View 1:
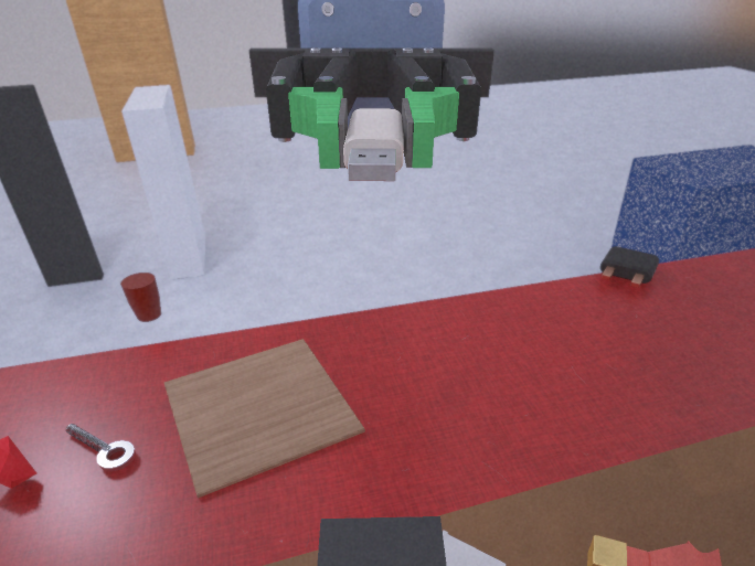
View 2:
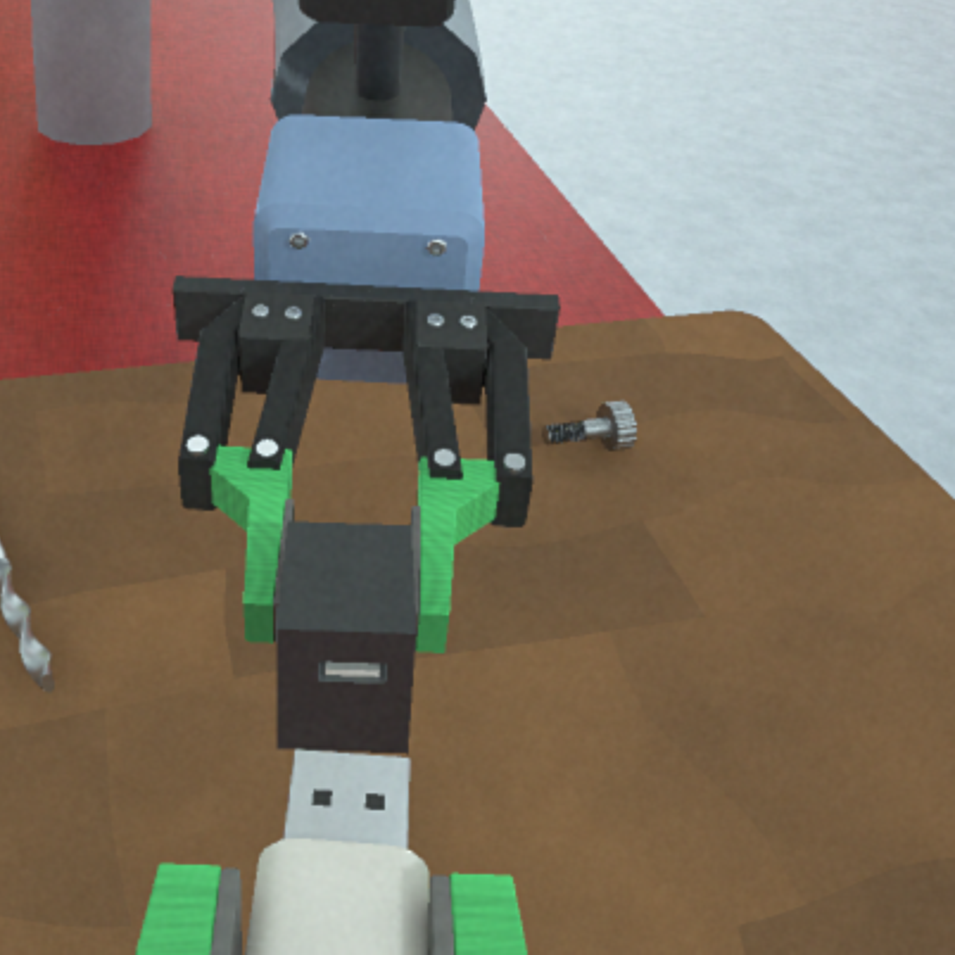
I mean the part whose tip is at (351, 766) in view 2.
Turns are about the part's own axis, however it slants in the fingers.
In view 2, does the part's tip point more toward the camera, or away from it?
Away
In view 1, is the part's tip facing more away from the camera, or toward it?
Toward
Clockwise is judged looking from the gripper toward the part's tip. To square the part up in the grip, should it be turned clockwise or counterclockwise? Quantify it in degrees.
0 degrees
